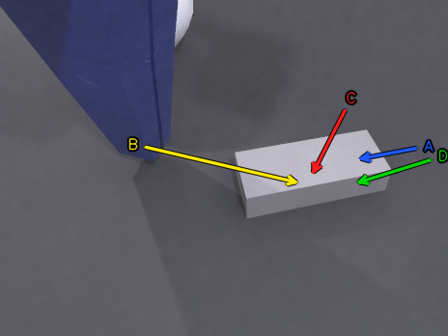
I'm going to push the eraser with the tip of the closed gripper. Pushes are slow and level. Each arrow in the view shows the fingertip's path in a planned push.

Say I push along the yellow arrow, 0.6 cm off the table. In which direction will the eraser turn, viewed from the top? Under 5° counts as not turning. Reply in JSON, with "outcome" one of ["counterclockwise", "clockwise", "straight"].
{"outcome": "counterclockwise"}
